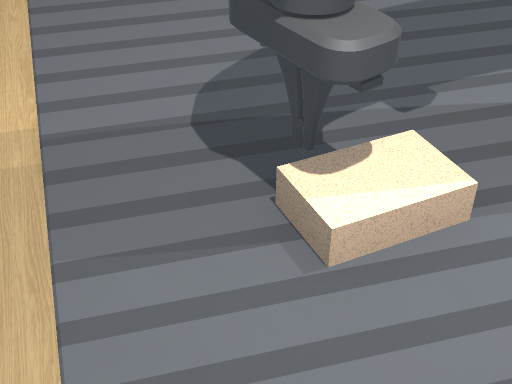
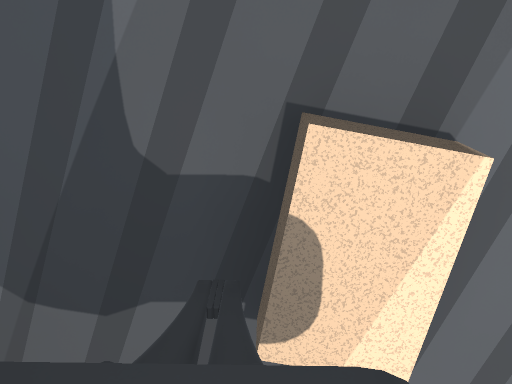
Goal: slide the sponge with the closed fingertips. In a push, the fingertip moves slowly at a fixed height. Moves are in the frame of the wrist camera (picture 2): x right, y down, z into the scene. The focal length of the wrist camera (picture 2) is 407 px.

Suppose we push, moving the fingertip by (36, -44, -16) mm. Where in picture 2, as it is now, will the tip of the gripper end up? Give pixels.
(312, 175)

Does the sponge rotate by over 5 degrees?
Yes.

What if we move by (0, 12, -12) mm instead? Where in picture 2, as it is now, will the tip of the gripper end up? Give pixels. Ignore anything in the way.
(216, 324)

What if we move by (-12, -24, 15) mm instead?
(195, 223)

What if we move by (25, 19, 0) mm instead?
(279, 330)

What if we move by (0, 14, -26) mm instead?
(212, 341)

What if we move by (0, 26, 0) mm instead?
(219, 349)
